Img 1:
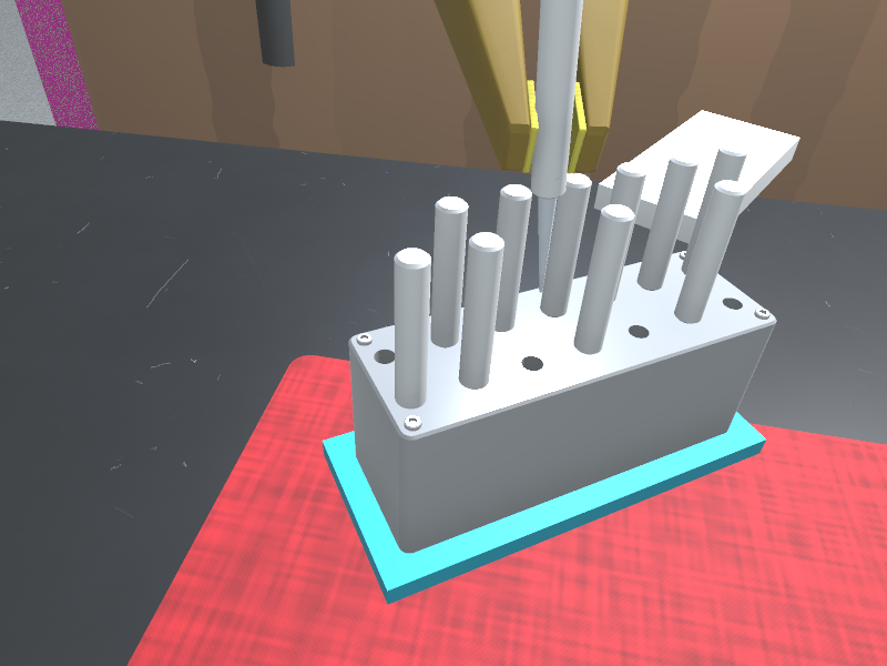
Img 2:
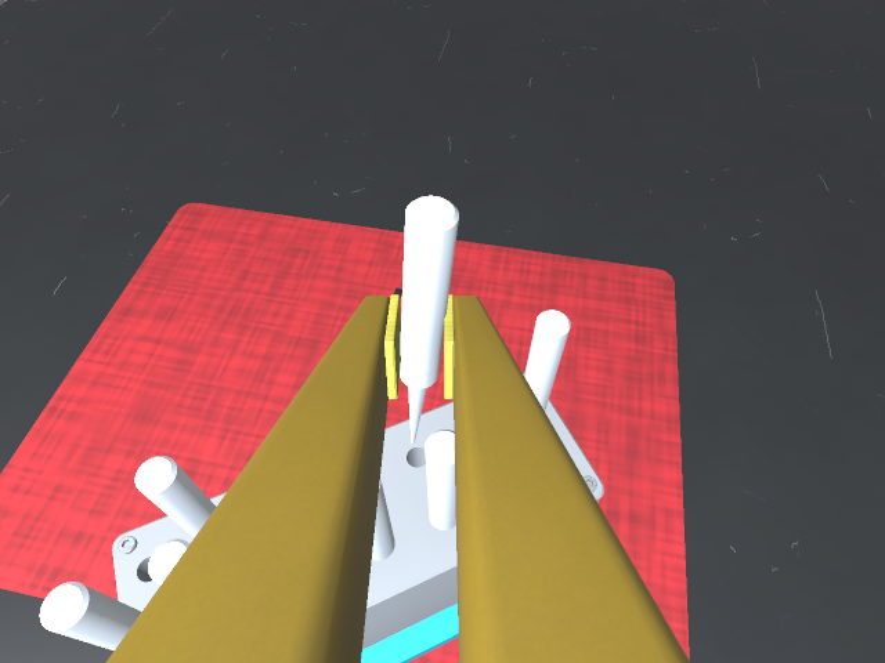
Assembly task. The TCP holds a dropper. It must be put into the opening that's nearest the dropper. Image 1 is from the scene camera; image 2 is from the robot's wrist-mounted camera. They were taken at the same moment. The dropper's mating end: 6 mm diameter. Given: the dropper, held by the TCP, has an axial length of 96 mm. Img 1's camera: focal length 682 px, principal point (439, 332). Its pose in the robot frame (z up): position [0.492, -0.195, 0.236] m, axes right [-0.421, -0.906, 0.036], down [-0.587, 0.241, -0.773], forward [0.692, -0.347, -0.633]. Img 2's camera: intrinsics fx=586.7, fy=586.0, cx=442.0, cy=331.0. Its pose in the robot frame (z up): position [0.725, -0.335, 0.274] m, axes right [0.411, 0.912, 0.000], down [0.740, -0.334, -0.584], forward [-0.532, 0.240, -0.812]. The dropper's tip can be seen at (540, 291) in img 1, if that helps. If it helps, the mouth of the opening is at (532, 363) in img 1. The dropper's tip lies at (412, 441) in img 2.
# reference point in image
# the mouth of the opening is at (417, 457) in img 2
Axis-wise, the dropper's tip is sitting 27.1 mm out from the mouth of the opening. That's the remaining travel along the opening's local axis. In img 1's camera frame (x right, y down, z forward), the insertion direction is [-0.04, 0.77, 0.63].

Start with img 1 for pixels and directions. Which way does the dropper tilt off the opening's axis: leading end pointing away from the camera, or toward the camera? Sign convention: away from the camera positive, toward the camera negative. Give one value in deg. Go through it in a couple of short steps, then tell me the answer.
If it were straight, the dropper would be seen about 55° from end-on
It's seen about 52° from end-on
Its upper end leans 55 - 52 = 3° toward the camera, so its leading end points away from the camera
Answer: 3

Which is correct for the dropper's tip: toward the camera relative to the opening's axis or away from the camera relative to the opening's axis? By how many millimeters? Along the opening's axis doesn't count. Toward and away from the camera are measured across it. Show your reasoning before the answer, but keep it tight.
Img 1: leading end at (540, 291), opening at (532, 363)
Img 2: leading end at (412, 441), opening at (417, 457)
Let g be the gap along the axis, d the offset away from img 1's camera, and s the offset to the right in img 1
s ≈ -1.1 mm
In img 1 it looks 24.7 mm out along the axis: 0.75 g + 0.66 d = 24.7
In img 2 it looks 4.9 mm out along the axis: 0.4 g - 0.87 d + 0.29 s = 4.9
Solving: g = 27.2 mm, d = 6.5 mm
Answer: Away, 6.5 mm

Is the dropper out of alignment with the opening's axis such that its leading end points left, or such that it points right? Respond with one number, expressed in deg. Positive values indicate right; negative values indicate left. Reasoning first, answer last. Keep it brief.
Leading end at (540, 291)
50 mm back along its center line: (550, 157)
If it were straight, that would be at (563, 153)
The difference has a component of 11.7 px left
At about 3.44 px/mm, that's 11.7 / 3.44 = 3.4 mm
Its upper end leans asin(3.4 / 50) = 4° that way, so its leading end points right
Answer: 4

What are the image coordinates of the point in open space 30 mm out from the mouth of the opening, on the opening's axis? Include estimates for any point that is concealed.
(543, 295)

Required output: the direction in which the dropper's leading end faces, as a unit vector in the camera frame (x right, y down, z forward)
[0.04, 0.74, 0.67]

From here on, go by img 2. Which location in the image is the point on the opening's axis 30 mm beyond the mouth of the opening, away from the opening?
(414, 419)

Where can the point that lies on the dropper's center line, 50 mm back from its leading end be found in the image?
(420, 349)

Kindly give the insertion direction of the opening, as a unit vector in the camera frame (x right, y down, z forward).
[0.00, 0.58, 0.81]

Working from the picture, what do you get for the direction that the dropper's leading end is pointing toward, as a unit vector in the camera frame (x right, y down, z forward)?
[-0.08, 0.62, 0.78]

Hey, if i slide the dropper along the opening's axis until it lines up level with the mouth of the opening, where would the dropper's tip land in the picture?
(415, 474)

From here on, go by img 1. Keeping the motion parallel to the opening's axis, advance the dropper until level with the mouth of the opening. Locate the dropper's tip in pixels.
(531, 351)

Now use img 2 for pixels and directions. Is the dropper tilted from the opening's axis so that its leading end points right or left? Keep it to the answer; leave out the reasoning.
Left

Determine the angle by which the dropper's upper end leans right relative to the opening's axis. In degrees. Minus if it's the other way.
5

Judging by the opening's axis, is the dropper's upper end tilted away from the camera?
Yes

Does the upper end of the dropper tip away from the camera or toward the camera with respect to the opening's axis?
Away
